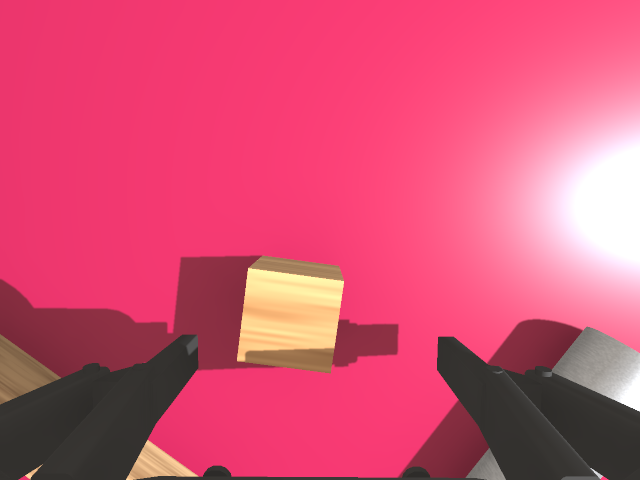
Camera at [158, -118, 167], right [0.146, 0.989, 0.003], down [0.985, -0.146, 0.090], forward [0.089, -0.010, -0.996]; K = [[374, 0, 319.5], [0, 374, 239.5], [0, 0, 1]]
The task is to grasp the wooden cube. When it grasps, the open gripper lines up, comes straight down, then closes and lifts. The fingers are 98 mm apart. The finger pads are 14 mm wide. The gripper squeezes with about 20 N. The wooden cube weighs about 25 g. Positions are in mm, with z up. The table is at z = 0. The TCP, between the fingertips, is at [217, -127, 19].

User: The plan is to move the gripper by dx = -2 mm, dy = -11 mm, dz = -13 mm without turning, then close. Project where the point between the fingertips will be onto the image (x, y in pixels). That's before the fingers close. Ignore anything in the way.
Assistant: [293, 341]

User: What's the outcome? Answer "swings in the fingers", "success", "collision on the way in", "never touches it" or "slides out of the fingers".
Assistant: success

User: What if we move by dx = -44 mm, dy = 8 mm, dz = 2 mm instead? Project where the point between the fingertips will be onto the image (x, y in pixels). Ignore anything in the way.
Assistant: [320, 244]
